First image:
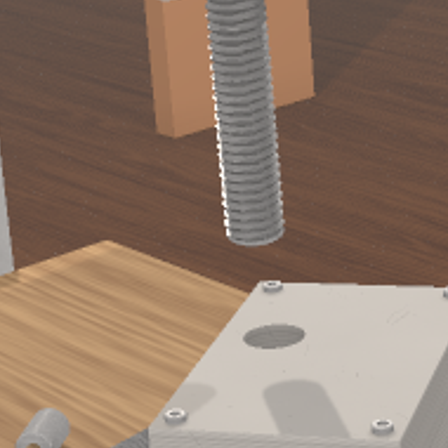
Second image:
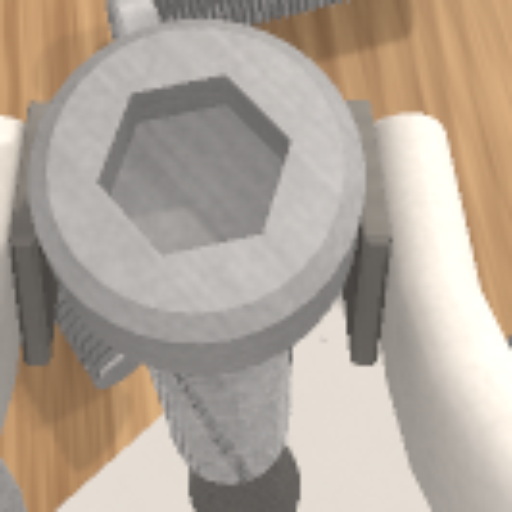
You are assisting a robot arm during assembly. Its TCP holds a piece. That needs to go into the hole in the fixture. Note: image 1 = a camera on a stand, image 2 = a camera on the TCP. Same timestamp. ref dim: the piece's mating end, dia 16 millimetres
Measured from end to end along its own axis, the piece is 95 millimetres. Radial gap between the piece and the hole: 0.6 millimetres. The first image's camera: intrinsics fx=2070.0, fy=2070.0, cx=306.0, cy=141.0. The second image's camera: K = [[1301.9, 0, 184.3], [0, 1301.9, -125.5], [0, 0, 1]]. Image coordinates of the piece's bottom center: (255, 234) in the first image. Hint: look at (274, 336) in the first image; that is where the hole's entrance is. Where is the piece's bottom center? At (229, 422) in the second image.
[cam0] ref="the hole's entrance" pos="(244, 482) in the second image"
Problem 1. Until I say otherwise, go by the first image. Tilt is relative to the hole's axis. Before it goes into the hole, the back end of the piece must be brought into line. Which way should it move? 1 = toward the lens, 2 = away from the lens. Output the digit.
2
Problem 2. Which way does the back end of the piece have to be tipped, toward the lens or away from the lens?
Away from the lens
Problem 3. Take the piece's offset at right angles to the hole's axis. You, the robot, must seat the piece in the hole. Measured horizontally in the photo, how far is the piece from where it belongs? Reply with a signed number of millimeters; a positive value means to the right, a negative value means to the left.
-3 mm
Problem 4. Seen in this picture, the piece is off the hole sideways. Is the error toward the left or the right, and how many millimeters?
Toward the left, 3 mm
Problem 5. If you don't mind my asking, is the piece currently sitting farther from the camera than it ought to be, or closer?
closer
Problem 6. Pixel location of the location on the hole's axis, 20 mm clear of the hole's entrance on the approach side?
(268, 267)
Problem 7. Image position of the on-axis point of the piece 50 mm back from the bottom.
(240, 60)
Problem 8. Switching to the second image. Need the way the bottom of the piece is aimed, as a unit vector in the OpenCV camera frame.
[0.06, 0.55, 0.83]
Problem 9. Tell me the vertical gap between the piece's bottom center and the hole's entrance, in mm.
30 mm
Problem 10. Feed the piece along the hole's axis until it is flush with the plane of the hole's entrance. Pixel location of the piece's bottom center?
(223, 481)
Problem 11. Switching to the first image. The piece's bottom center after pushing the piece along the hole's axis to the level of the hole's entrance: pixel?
(264, 339)
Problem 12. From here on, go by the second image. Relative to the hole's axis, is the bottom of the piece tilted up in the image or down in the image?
up
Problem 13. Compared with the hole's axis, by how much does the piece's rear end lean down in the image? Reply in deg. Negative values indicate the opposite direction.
5
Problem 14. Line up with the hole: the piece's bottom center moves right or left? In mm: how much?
right, 3 mm
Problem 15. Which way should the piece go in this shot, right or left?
It should go right.
